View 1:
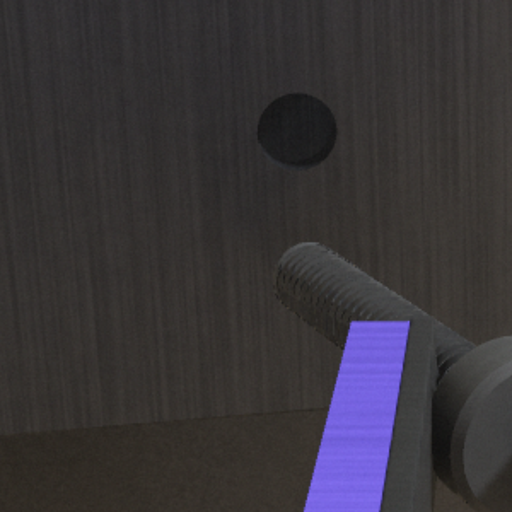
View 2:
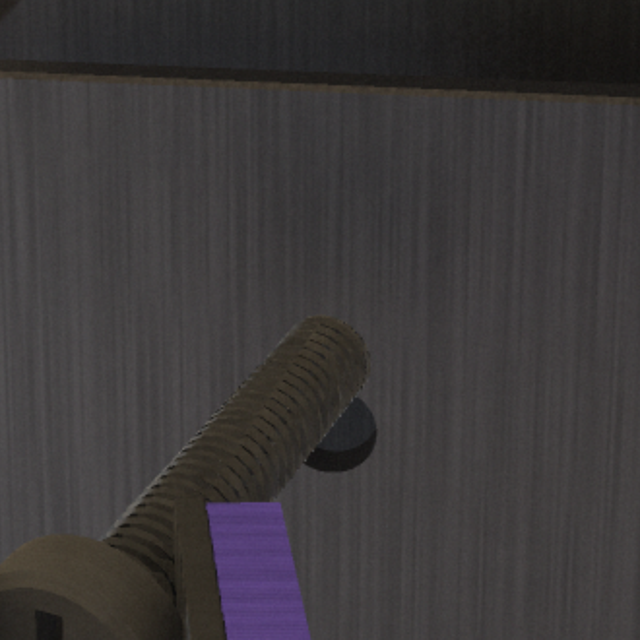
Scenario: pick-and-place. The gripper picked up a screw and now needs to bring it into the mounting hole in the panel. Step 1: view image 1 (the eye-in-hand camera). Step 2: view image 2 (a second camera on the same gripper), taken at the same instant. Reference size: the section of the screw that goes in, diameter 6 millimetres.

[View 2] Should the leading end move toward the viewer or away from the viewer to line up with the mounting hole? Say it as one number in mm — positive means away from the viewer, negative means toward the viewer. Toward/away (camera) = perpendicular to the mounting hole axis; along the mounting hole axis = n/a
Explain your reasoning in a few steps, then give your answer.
View 2: leading end at x=329, y=355, mounting hole at x=329, y=429
View 1: leading end at x=305, y=275, mounting hole at x=297, y=132
Let g be the gap along the axis, d the offset away from view 2's camera, and s the offset to the right in view 2
s ≈ -0.8 mm
In view 2 it looks -4.7 mm out along the axis: 0.47 g + 0.89 d + 0.01 s = -4.7
In view 1 it looks 10.9 mm out along the axis: 0.25 g - 0.85 d - 0.46 s = 10.9
Solving: g = 8.7 mm, d = -9.8 mm
Final answer: +9.8
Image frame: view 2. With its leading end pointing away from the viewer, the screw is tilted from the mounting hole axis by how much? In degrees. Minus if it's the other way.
-3
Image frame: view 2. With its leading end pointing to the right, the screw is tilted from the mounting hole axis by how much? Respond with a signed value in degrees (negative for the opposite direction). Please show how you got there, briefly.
Leading end at x=329, y=355
30 mm back along its center line: x=132, y=587
If it were straight, that would be at x=284, y=609
The difference has a component of 154.3 px to the left
At about 19.45 px/mm, that's 154.3 / 19.45 = 7.9 mm
Its back end leans asin(7.9 / 30) = 15° that way, so its leading end points to the right
Final answer: +15
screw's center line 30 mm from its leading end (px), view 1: x=470, y=394
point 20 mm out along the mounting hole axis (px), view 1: x=323, y=195
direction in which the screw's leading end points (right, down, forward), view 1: [-0.46, -0.28, 0.84]
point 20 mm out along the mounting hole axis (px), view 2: x=303, y=582
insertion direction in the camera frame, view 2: [0.23, -0.24, 0.94]
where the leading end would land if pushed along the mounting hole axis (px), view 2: x=339, y=301
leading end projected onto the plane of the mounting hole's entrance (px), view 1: x=295, y=244
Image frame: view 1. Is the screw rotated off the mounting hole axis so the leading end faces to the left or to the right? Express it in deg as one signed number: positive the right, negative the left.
-15
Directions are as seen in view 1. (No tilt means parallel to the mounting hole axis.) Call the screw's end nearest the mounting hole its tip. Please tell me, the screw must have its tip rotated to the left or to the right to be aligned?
To the right.
